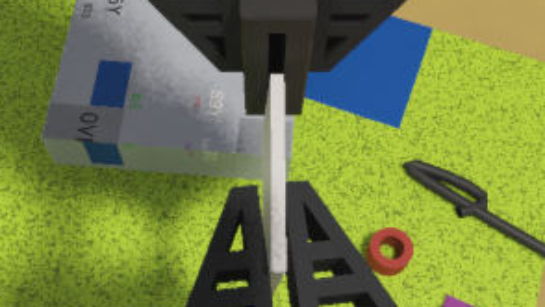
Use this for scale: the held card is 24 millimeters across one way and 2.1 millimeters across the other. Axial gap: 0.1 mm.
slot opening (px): (275, 74)
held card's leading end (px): (271, 106)
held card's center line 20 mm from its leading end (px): (272, 214)
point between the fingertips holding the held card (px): (267, 193)
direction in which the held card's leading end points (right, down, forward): [0.00, -0.96, 0.29]
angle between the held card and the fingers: 7°
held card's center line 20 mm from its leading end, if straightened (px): (272, 214)

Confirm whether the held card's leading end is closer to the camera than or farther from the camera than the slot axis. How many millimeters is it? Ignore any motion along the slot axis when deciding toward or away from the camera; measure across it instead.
11.2 mm farther

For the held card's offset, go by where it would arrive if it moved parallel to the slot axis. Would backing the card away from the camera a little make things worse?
Yes

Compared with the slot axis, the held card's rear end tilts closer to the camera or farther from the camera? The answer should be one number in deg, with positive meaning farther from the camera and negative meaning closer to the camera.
0

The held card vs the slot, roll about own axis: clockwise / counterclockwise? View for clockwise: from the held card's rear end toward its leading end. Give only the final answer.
clockwise

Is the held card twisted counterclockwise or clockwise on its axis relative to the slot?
clockwise

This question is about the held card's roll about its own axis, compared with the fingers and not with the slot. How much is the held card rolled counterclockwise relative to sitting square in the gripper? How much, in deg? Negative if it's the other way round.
0
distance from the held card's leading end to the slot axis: 11.2 mm
